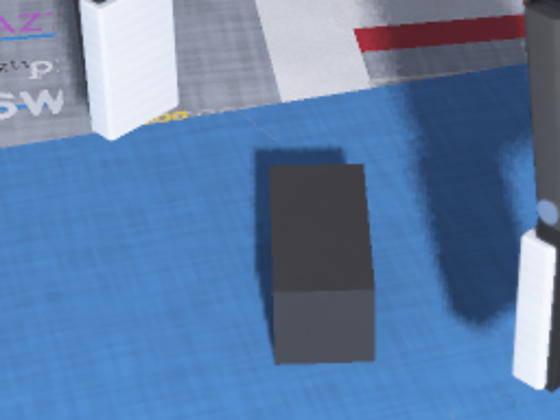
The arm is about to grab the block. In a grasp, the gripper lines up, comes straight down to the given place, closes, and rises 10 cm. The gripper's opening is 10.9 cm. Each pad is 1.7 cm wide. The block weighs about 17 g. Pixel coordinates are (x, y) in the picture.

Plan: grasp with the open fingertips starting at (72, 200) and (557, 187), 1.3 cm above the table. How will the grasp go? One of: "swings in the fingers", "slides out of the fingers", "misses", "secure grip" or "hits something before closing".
secure grip
